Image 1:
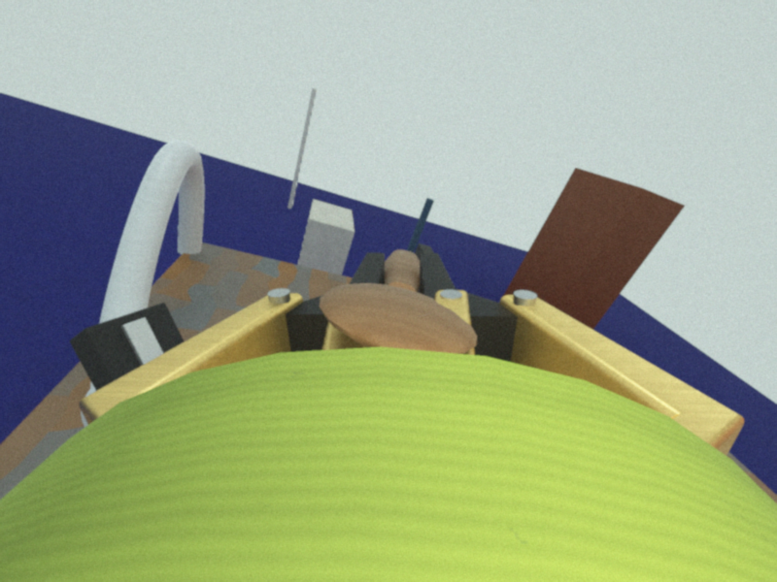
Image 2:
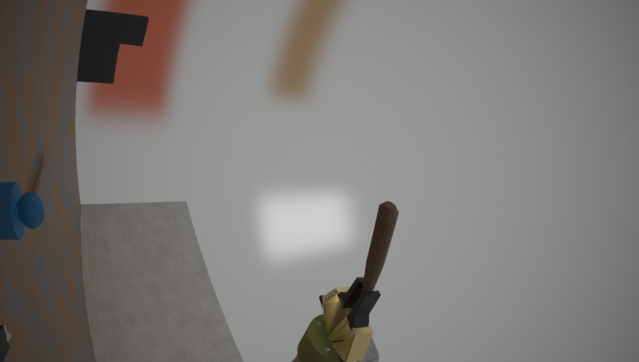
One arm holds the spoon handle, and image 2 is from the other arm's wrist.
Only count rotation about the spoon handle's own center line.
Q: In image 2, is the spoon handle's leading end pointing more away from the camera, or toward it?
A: Toward
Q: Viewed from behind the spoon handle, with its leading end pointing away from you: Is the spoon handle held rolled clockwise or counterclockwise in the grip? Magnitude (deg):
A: Clockwise, 14°
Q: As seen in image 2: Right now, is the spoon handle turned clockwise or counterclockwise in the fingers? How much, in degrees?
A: Counterclockwise, 14°
